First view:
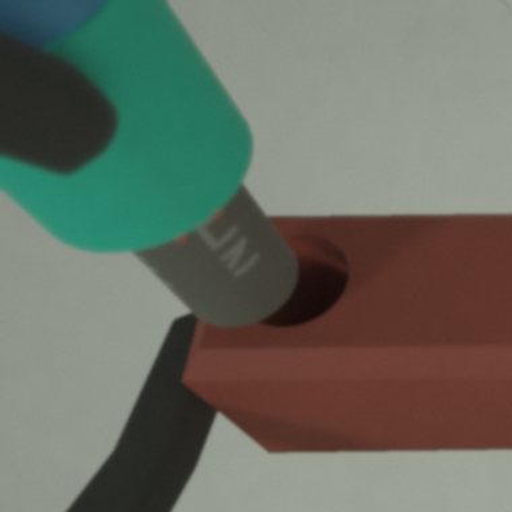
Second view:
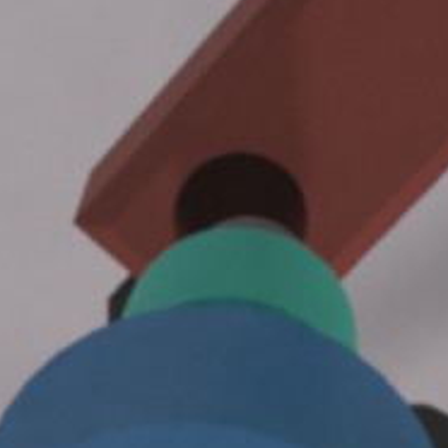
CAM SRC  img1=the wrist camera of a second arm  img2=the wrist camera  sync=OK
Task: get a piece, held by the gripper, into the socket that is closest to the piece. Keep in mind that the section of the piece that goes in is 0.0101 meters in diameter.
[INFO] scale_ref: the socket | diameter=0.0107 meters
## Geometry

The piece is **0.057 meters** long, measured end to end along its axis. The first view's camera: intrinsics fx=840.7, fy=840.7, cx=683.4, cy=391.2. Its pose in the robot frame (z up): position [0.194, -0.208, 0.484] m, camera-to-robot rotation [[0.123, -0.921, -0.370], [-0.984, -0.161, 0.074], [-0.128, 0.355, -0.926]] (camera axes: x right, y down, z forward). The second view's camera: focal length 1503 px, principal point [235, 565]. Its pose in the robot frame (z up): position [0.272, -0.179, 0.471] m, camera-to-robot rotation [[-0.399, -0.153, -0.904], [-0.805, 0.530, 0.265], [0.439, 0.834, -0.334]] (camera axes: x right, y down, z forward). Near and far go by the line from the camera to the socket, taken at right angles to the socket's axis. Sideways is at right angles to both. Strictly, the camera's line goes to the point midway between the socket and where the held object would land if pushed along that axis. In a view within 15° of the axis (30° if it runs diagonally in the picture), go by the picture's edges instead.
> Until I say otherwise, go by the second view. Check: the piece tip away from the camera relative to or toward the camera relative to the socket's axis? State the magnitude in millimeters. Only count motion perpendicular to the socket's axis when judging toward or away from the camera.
Away, 4 mm
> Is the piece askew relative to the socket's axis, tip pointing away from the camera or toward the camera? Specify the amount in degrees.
0°
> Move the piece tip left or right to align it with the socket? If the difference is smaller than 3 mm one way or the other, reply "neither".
neither
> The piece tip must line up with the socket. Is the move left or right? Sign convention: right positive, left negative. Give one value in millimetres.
0
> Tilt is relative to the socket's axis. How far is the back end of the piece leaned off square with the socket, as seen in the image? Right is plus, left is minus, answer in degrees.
-3°
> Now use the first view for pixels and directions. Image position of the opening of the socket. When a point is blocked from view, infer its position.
[293, 279]
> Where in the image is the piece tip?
[245, 282]
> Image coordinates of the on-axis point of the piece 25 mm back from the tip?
[54, 61]
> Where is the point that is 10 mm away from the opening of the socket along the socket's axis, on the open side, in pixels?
[245, 216]
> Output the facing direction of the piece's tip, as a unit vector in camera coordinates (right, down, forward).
[0.04, 0.47, 0.88]
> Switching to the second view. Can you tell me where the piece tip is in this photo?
[248, 280]
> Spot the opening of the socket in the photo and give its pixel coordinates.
[240, 220]
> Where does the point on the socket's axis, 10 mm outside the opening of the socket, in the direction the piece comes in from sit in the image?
[241, 255]
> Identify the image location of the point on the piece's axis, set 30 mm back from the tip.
[227, 425]
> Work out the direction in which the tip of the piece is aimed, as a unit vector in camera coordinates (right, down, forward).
[0.05, -0.46, 0.89]
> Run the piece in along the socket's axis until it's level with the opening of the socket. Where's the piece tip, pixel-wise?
[248, 265]
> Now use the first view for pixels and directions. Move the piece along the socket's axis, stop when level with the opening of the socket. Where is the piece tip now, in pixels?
[264, 305]
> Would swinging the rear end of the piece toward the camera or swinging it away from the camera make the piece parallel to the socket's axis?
Toward
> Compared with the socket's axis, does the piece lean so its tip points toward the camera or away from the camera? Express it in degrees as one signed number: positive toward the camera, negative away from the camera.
3
